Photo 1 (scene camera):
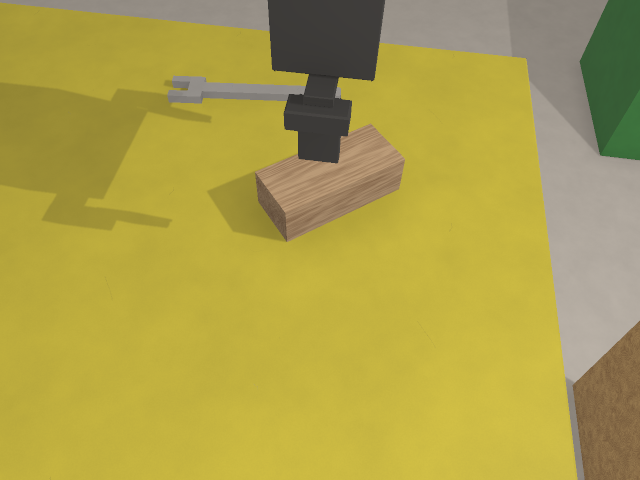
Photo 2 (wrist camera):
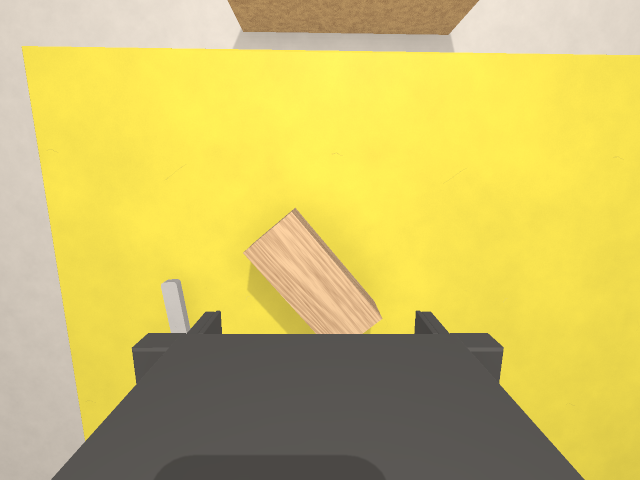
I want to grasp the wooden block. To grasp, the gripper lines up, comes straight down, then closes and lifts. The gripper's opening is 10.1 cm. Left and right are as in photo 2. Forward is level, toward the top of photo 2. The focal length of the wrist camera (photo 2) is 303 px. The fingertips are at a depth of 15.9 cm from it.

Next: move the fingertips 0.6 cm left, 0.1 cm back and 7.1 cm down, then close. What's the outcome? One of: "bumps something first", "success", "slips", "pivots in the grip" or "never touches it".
success
